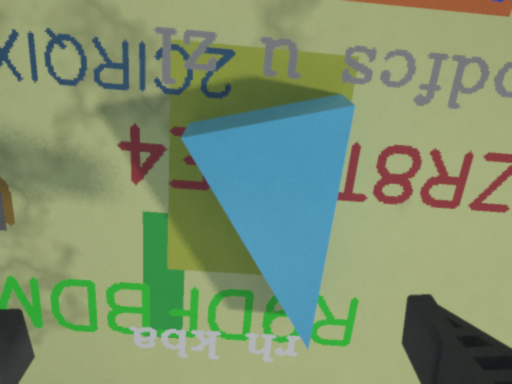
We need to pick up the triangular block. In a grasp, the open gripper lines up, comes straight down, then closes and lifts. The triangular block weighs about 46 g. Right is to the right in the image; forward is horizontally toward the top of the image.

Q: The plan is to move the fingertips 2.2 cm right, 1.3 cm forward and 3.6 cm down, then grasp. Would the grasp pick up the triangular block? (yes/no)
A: no

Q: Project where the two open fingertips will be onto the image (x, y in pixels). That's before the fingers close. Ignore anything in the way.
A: (143, 224) and (439, 214)

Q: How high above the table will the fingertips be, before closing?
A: 2.6 cm
